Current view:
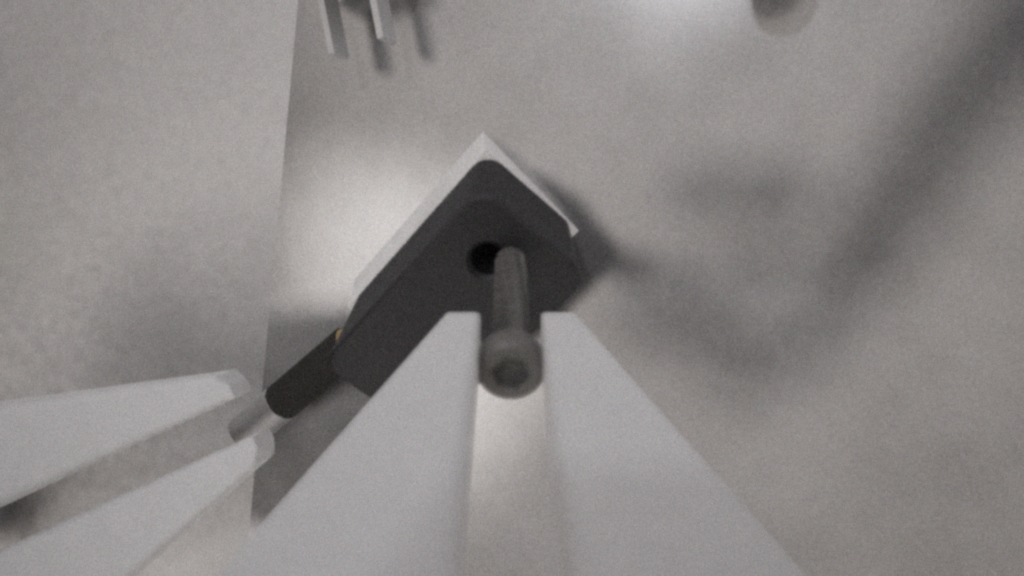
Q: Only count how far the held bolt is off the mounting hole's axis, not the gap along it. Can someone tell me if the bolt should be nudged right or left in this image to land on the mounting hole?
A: It should be nudged left.
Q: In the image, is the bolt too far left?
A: No
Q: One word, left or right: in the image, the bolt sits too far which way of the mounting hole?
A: right
